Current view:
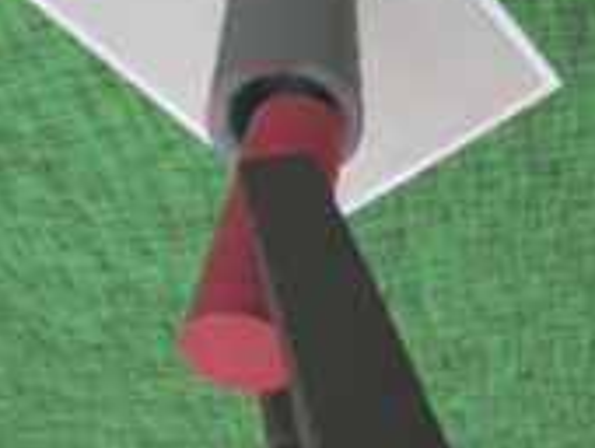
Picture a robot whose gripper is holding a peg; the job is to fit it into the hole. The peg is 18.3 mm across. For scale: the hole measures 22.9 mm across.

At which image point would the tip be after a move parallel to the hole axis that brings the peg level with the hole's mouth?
(298,115)

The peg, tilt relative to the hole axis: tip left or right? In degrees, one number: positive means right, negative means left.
7.1

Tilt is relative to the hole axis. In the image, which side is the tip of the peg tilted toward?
Right

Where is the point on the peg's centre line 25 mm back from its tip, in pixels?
(273,226)

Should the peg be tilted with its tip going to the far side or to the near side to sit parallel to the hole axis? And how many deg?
1.4° to the near side

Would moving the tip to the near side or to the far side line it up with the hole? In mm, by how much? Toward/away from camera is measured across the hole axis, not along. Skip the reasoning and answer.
2.8 mm to the far side

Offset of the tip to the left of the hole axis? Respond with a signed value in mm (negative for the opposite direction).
-2.5

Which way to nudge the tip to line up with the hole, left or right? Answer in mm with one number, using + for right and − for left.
-2.5

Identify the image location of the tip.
(297,134)

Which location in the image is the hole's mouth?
(284,126)
